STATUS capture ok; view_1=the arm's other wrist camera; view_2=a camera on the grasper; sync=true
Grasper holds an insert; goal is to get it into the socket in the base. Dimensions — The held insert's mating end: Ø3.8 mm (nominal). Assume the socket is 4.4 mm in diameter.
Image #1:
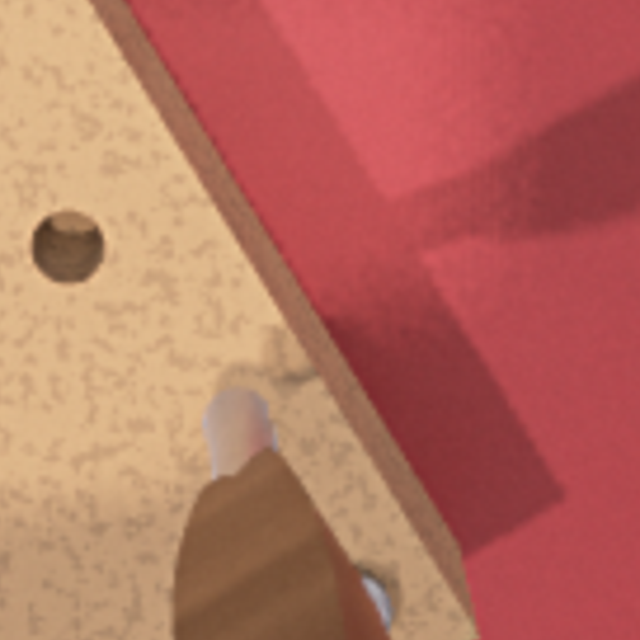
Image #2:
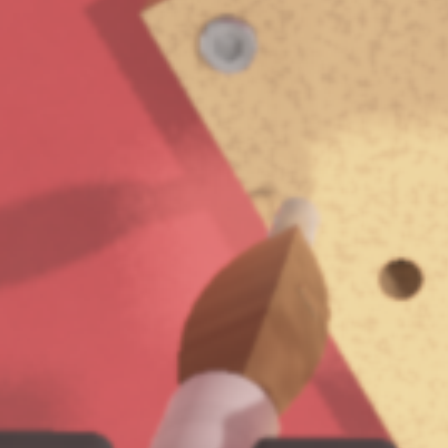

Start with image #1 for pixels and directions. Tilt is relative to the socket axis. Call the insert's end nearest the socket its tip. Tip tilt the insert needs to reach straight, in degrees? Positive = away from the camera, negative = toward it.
+2°

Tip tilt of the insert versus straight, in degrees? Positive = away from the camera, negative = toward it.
-2°

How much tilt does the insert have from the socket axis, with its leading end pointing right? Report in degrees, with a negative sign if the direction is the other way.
-5

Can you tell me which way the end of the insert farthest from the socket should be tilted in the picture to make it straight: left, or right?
Left
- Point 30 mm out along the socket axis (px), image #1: [36, 495]
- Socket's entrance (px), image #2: [400, 279]

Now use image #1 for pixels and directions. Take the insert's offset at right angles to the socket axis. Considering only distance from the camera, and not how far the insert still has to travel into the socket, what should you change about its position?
Move it closer to the camera

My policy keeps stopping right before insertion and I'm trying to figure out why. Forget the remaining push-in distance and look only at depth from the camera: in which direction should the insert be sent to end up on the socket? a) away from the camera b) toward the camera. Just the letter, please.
b
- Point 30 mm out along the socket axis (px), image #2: [400, 444]
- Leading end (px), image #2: [298, 216]
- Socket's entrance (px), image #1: [67, 247]
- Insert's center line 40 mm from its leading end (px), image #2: [220, 428]
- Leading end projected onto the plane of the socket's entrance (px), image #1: [234, 379]
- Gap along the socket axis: 5.1 mm
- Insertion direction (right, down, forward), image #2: [0.00, -0.58, 0.81]
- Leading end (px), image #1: [236, 418]
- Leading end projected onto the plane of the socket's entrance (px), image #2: [301, 194]
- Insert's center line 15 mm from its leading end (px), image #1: [268, 564]

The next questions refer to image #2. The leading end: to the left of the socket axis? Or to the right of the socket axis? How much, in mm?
Left, 9.6 mm

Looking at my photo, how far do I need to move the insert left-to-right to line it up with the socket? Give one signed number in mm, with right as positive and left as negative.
+9.6 mm
